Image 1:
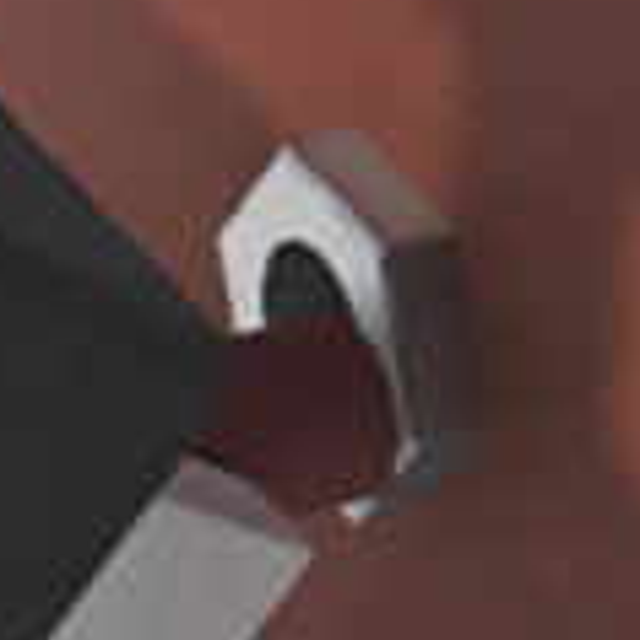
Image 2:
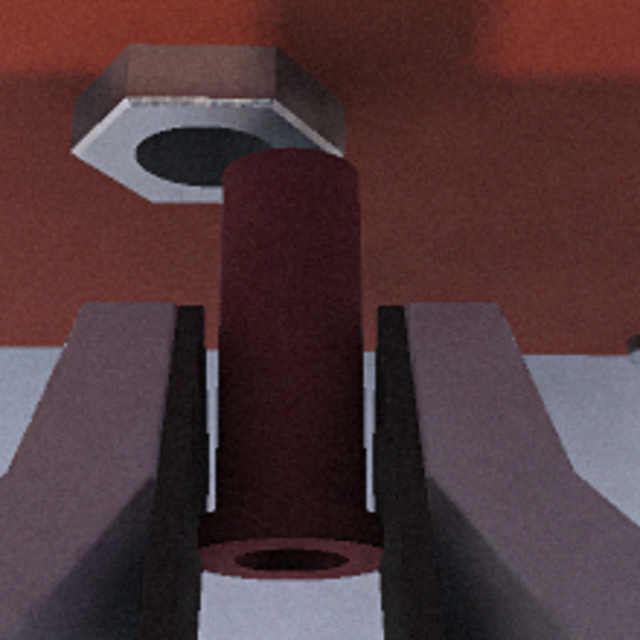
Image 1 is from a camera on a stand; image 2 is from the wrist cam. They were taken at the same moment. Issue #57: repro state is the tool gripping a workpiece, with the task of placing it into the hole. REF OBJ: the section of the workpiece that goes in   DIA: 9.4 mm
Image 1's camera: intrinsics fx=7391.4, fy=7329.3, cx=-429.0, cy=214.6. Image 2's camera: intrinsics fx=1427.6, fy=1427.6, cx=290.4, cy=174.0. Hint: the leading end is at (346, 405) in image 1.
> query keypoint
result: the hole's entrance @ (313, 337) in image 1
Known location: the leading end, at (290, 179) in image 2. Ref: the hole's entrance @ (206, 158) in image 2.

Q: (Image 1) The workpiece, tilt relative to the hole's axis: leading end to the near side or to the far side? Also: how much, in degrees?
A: Far side, 2°
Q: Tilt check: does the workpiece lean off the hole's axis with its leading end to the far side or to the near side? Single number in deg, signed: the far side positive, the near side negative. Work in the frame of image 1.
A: 2
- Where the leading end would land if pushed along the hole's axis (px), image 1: (376, 397)
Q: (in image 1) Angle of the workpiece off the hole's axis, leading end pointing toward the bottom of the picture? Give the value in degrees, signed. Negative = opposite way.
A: 1
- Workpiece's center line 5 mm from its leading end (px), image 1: (257, 428)
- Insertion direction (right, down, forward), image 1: [0.90, -0.23, 0.37]
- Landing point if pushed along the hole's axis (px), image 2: (291, 157)
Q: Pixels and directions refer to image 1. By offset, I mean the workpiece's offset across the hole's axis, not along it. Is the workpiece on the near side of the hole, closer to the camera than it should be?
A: Yes
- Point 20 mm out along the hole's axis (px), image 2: (194, 442)
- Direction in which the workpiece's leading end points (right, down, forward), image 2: [0.00, -0.90, 0.44]
